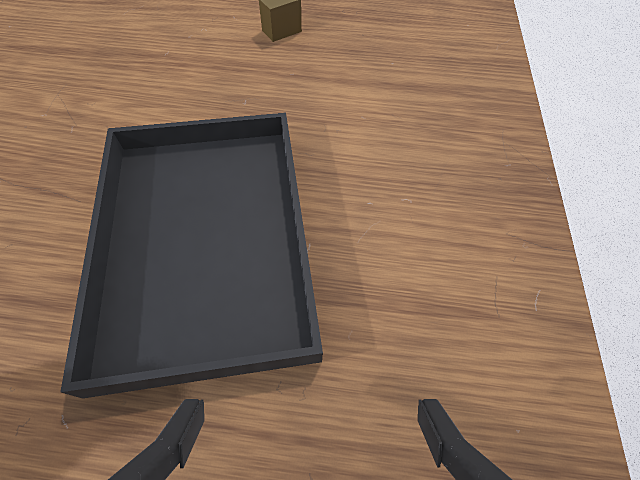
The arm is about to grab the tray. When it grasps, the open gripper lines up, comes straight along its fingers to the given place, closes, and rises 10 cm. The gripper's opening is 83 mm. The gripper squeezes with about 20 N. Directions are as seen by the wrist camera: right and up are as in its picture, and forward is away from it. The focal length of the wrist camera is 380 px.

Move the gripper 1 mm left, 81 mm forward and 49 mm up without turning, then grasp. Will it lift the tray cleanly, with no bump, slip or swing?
Yes.
